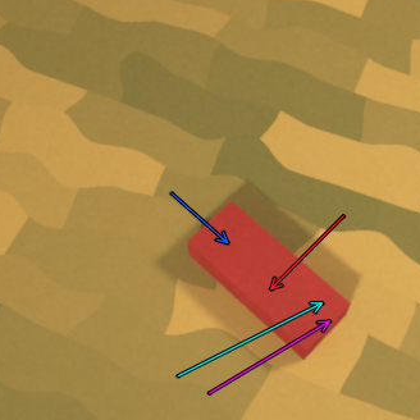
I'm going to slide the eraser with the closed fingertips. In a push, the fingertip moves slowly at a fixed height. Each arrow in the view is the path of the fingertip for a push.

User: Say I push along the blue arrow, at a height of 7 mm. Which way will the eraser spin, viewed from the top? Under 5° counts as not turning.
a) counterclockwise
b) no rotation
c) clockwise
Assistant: b
